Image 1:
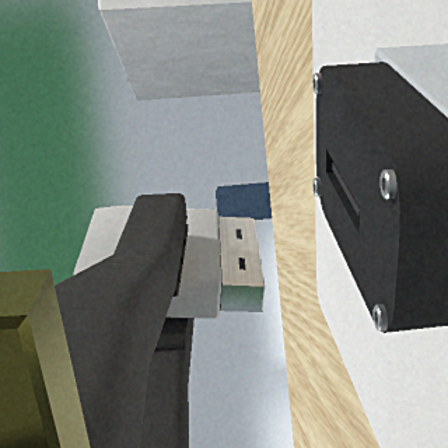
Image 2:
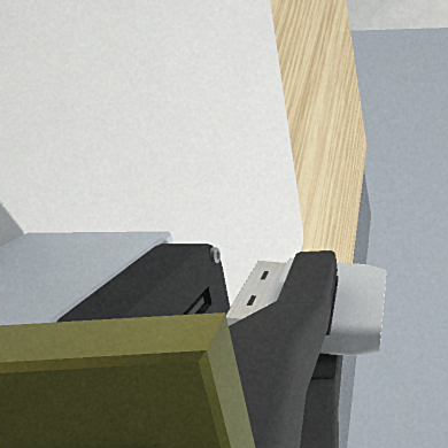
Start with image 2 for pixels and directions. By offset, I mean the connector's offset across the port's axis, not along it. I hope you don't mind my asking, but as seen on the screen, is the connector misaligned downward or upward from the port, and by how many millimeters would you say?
Upward, 6 mm
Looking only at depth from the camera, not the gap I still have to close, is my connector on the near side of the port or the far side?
It's on the near side.
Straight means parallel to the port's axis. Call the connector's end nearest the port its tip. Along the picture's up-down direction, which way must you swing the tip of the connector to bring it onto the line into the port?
Downward
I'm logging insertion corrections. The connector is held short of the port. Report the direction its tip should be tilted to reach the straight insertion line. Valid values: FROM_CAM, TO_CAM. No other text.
FROM_CAM
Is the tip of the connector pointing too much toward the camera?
Yes
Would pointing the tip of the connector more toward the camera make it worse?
Yes
